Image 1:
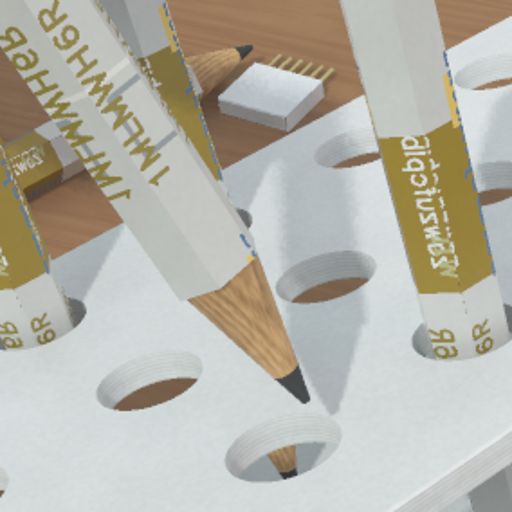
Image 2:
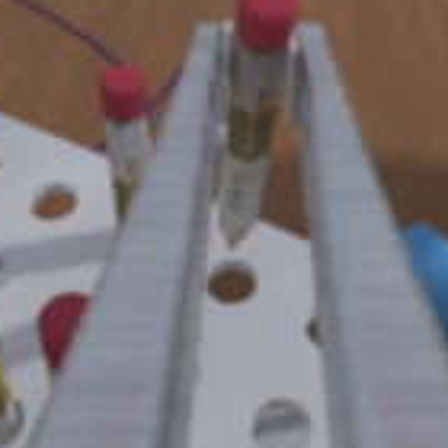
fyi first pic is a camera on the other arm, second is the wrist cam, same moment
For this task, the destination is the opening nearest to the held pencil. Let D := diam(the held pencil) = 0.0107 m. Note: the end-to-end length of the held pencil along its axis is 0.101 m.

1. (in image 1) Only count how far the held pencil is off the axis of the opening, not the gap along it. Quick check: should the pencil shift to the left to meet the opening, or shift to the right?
It should shift to the left.

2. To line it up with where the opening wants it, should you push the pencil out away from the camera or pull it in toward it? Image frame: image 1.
Push out

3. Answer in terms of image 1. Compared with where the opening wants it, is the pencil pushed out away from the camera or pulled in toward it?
Pulled in

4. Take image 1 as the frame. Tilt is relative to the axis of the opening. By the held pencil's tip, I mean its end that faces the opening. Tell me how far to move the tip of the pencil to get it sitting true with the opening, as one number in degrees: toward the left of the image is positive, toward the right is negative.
15°
